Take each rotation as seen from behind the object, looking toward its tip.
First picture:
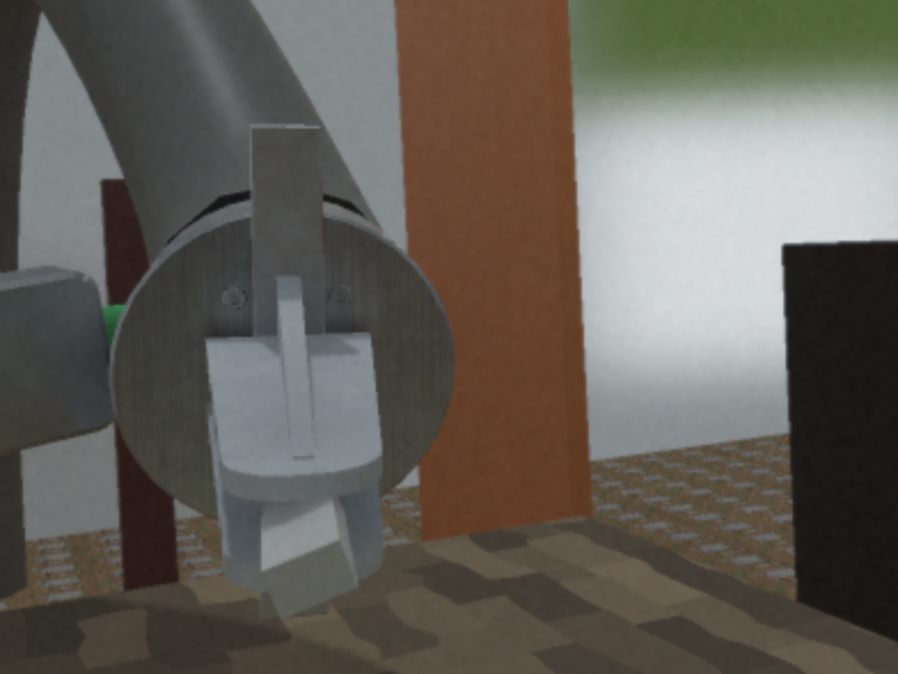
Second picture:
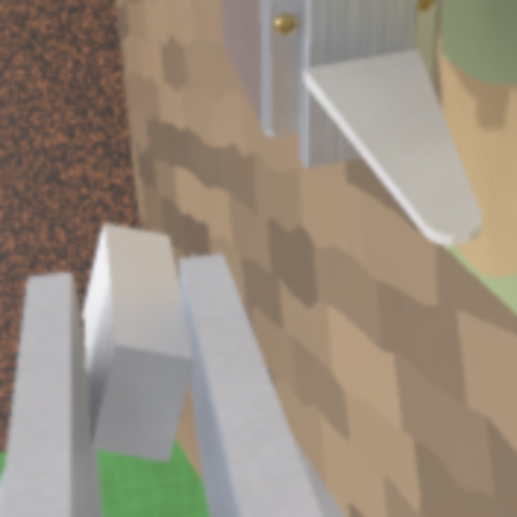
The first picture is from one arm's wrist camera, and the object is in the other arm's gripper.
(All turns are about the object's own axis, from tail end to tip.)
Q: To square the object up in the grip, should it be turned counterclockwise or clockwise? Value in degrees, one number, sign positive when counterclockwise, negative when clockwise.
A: +19
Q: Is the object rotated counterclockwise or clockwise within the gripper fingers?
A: clockwise
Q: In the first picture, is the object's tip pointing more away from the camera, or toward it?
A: toward
